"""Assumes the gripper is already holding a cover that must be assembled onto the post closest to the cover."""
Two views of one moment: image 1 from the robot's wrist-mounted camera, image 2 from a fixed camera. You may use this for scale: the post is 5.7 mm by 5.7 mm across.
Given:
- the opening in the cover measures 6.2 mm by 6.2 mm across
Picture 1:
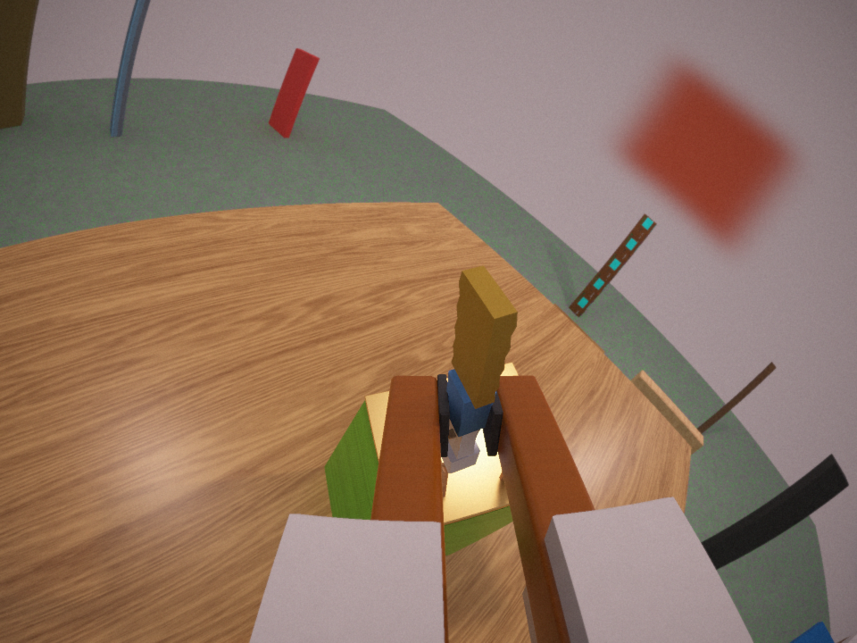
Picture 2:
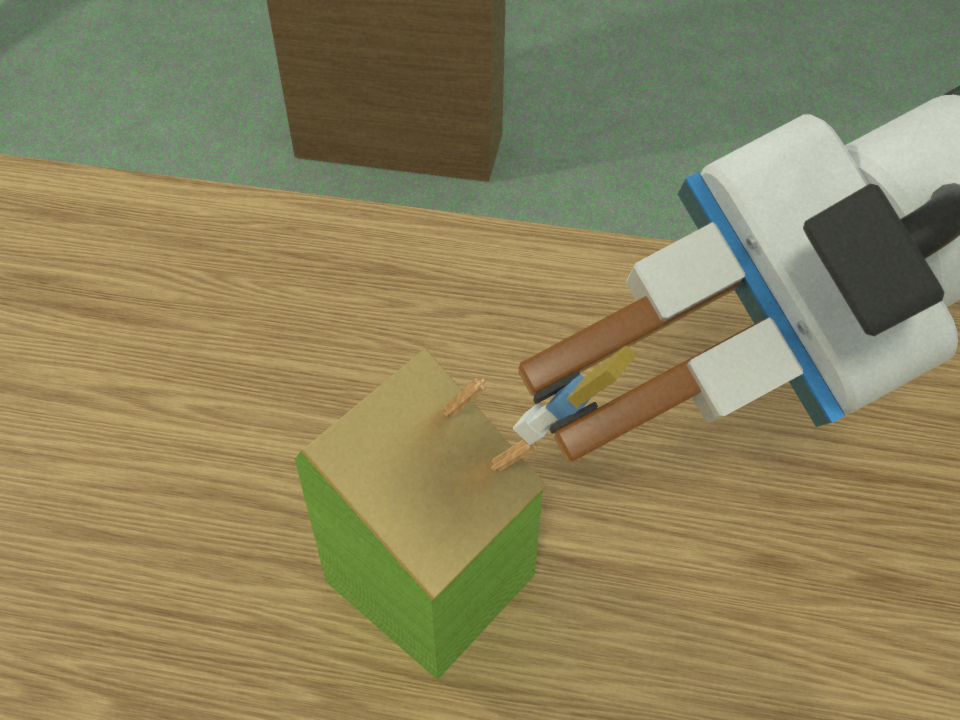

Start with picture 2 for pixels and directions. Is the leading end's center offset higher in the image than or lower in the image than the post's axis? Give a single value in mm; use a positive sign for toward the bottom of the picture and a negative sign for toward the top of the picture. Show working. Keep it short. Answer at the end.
Leading end at [528, 428], post at [532, 442]
Gap along the axis ≈ 4.1 mm
Pushed straight on, it lands at [524, 431]
Its miss has a component of 9.8 px toward the top of the picture
Scale that way ≈ 2.48 px/mm
Offset = 9.8 / 2.48 = 4.0 mm
So: -4.0
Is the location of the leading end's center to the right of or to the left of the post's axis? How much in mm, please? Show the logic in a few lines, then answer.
Leading end at [528, 428], post at [532, 442]
Gap along the axis ≈ 4.1 mm
Pushed straight on, it lands at [524, 431]
Its miss has a component of 8.7 px to the left
Scale that way ≈ 2.38 px/mm
Offset = 8.7 / 2.38 = 3.7 mm
So: Left, 3.7 mm
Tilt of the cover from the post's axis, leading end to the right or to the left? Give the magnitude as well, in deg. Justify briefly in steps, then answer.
Leading end at [528, 428]
50 mm back along its center line: [587, 386]
If it were straight, that would be at [587, 389]
The difference has a component of 0.9 px to the right
At about 2.66 px/mm, that's 0.9 / 2.66 = 0.3 mm
Its back end leans asin(0.3 / 50) = 0° that way
So: 0°
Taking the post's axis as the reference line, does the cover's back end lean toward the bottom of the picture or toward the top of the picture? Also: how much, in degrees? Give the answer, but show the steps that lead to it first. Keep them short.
Leading end at [528, 428]
50 mm back along its center line: [587, 386]
If it were straight, that would be at [587, 389]
The difference has a component of 2.8 px toward the top of the picture
At about 2.78 px/mm, that's 2.8 / 2.78 = 1.0 mm
Its back end leans asin(1.0 / 50) = 1° that way, so its leading end points toward the bottom of the picture
So: Up, 1°
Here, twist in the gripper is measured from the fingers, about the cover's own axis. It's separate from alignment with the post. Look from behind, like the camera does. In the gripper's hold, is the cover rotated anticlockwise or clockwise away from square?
It's rotated anticlockwise by 21 degrees.
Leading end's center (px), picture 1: [457, 456]
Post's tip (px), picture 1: [440, 464]
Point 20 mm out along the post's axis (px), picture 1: [442, 440]
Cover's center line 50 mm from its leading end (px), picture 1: [474, 370]
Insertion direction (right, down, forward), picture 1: [0.00, 0.68, 0.73]
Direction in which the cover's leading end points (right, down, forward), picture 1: [-0.01, 0.67, 0.74]
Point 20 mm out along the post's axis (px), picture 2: [554, 428]
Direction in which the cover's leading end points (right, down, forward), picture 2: [-0.36, 0.35, 0.87]
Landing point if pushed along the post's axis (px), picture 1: [456, 461]
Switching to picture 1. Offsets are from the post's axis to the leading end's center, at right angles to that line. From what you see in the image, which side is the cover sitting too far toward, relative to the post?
The right
